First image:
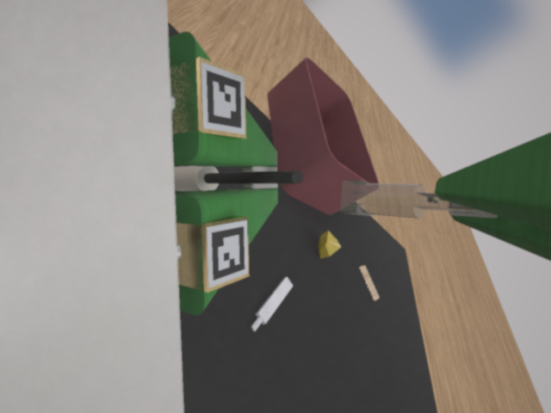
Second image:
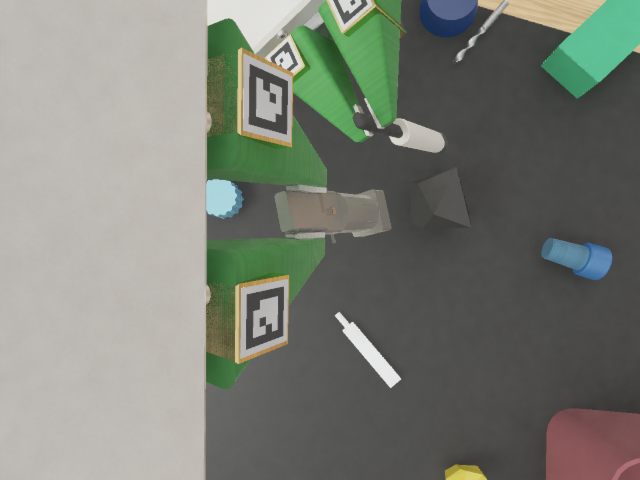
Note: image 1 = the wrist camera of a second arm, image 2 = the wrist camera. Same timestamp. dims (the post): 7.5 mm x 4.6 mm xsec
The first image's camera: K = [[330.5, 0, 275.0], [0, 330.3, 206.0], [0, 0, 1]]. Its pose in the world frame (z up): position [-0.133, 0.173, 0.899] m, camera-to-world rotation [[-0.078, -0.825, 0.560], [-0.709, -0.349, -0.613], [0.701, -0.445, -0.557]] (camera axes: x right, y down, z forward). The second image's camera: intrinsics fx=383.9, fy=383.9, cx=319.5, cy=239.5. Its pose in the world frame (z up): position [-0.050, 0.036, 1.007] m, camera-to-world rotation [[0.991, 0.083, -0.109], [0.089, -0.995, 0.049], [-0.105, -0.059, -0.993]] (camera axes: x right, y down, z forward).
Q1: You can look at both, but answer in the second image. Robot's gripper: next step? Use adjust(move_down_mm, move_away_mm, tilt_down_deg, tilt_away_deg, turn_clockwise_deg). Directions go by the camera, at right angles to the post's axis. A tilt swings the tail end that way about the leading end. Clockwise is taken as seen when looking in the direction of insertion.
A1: adjust(-39.4, 12.1, 5, -4, -10)
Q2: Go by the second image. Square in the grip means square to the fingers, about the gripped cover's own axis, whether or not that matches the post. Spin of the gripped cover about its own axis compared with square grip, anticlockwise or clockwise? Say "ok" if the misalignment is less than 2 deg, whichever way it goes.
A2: anticlockwise
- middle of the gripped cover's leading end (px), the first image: (350, 198)
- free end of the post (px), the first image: (299, 177)
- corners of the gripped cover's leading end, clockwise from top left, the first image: (342, 179), (360, 185), (357, 214), (338, 211)
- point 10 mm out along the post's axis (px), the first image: (323, 176)
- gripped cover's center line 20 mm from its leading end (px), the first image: (392, 200)
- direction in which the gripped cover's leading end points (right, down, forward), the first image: [-0.74, -0.06, 0.67]
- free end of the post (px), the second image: (357, 120)
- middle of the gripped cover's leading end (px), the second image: (373, 213)
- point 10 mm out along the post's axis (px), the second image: (346, 117)
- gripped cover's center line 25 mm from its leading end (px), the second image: (342, 213)
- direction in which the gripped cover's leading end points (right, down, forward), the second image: [0.58, -0.04, 0.81]
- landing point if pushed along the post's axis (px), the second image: (375, 213)
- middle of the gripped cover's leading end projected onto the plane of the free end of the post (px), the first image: (345, 197)
